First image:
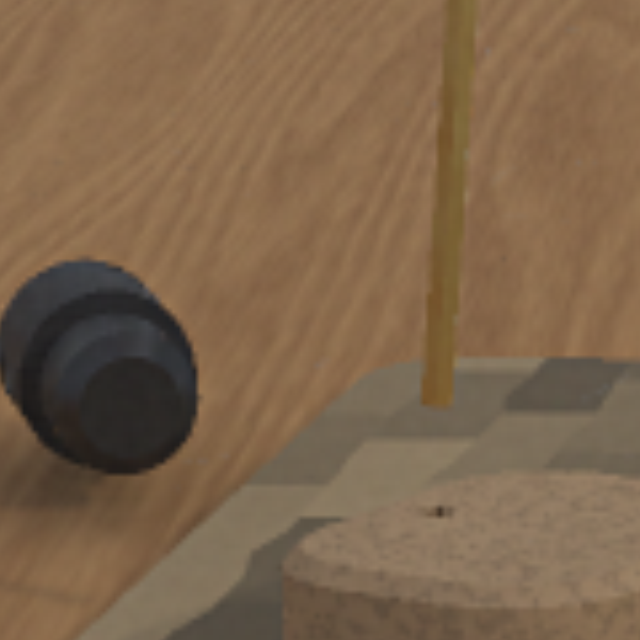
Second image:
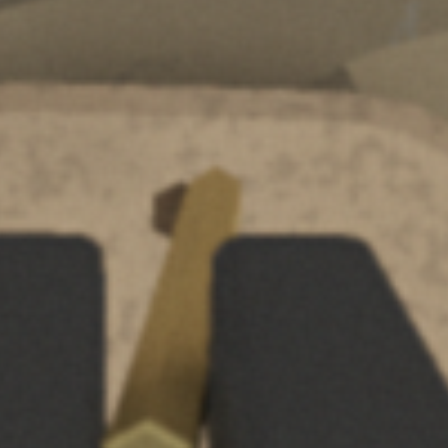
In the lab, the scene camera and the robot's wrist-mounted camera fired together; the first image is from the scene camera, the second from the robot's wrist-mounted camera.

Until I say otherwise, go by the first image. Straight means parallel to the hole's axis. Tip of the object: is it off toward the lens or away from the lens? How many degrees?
Away from the lens, 2°
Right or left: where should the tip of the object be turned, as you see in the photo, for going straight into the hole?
right
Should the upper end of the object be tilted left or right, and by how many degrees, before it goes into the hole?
Left, 5 degrees
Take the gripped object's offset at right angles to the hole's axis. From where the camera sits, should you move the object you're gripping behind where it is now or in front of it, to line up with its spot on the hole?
In front
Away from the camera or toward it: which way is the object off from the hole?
away
